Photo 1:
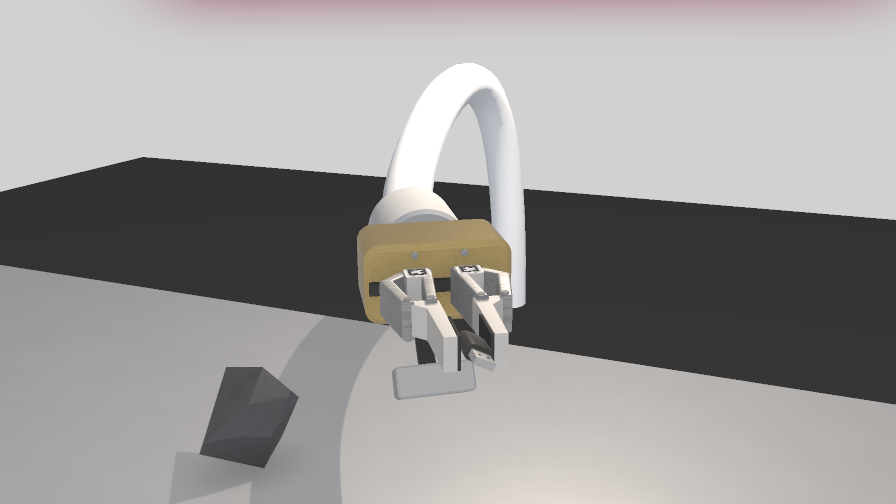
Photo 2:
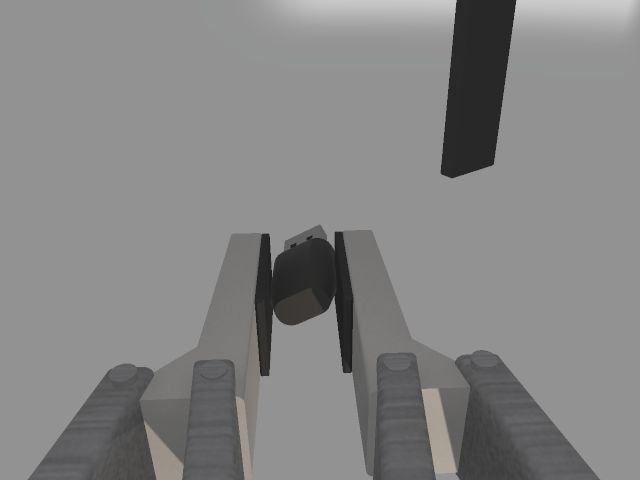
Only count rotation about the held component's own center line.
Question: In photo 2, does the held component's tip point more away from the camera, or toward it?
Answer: away
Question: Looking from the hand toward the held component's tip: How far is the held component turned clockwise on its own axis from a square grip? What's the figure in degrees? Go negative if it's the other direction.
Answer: -28
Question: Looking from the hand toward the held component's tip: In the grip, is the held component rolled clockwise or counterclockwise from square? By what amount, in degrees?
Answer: 28° counterclockwise
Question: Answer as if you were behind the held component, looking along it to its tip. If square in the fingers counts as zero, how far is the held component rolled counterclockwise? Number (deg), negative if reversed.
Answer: 28
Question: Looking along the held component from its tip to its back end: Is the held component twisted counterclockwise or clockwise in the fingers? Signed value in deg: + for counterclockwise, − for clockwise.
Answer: -28
